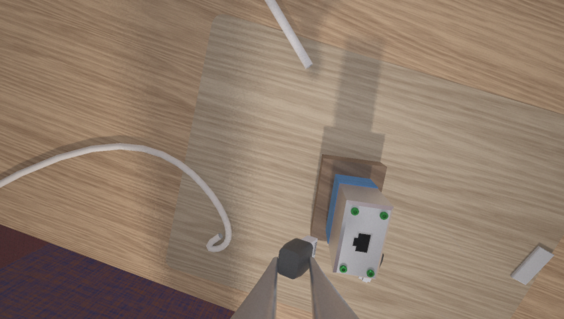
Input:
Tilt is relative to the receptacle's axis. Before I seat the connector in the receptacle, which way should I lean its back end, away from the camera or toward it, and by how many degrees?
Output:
Away from the camera, by 20.2 degrees.

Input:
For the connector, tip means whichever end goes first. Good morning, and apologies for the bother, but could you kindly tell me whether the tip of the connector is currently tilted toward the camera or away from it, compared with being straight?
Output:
Away

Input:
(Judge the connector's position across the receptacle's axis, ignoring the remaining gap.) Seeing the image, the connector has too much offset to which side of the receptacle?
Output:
The left

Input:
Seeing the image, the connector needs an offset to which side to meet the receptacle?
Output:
The right

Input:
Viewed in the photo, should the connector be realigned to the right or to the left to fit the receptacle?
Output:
Right

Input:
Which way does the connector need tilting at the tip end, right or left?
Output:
Left
